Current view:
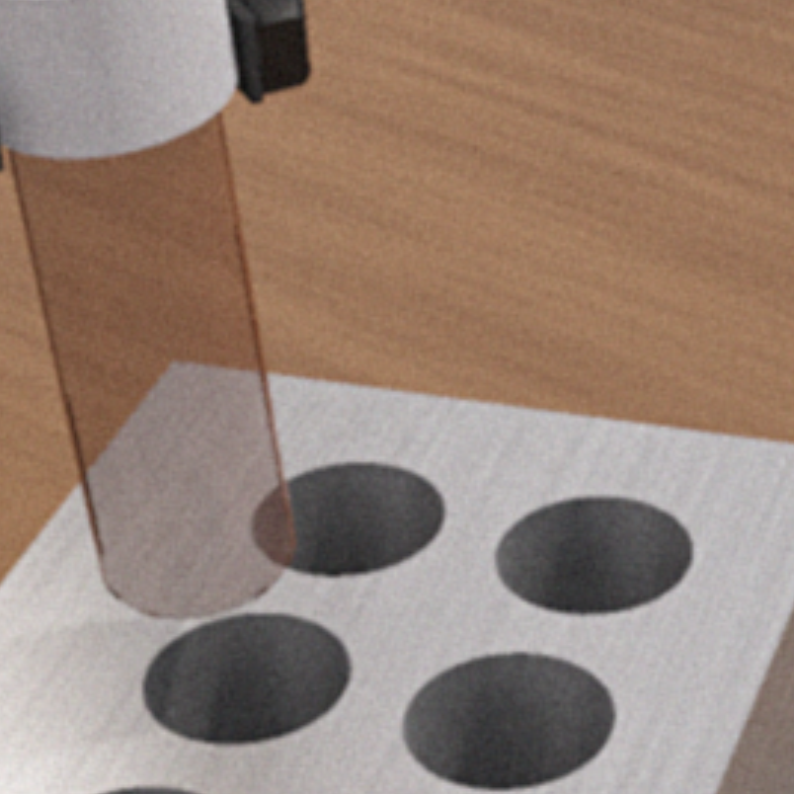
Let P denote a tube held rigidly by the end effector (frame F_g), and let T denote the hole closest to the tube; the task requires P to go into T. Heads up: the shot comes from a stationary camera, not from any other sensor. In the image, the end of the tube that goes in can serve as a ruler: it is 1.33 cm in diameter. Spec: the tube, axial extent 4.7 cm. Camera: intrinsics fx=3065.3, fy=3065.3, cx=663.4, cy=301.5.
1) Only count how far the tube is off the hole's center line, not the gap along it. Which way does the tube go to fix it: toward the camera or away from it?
Toward the camera, 2.3 mm.
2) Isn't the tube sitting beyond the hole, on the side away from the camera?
Yes
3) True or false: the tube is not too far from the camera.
False
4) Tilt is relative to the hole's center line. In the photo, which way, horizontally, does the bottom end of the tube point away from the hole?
Right
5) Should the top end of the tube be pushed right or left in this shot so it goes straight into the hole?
Right.
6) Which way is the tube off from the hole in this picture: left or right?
left
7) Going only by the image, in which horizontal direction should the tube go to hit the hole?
Rightward
